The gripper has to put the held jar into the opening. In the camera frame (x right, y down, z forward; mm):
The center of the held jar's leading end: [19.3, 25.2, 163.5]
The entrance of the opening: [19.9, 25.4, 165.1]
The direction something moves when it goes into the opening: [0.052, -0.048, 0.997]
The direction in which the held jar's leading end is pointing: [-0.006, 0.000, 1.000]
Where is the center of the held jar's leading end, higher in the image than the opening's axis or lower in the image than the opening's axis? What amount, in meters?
0.000 m
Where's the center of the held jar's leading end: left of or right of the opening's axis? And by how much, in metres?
0.000 m
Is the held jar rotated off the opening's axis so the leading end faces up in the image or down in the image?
down
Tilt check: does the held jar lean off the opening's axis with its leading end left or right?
left
